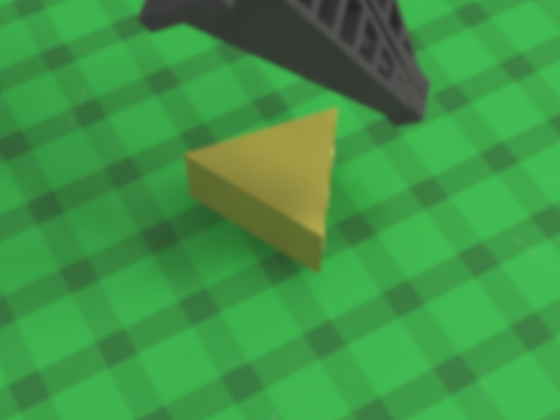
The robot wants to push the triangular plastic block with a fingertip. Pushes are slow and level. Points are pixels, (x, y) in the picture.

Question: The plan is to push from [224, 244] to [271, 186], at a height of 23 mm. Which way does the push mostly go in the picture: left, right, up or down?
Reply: up

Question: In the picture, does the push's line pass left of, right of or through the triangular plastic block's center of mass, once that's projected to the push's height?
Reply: Through it

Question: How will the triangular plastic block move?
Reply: It slides along with almost no turn.
